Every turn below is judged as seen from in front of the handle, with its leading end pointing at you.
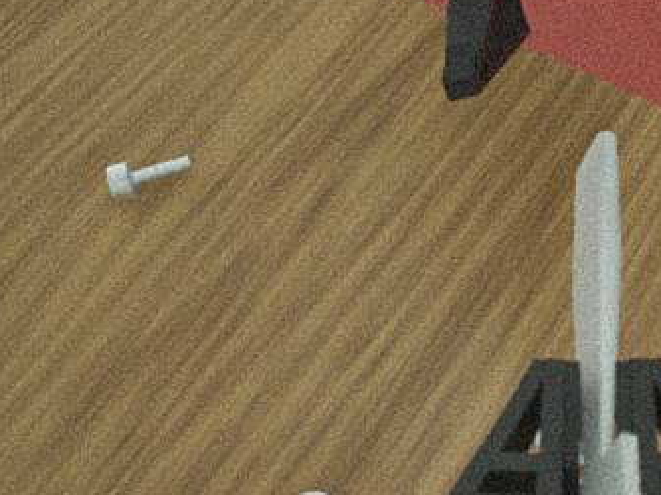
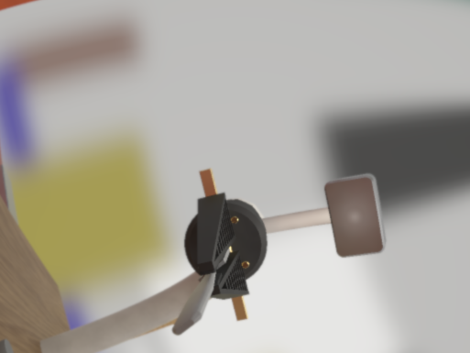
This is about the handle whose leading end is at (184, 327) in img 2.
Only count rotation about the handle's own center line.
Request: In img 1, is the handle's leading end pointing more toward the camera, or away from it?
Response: Away
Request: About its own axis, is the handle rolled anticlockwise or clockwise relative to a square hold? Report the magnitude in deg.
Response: Anticlockwise, 25°
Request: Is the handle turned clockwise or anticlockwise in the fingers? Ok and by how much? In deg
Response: Anticlockwise, 25°
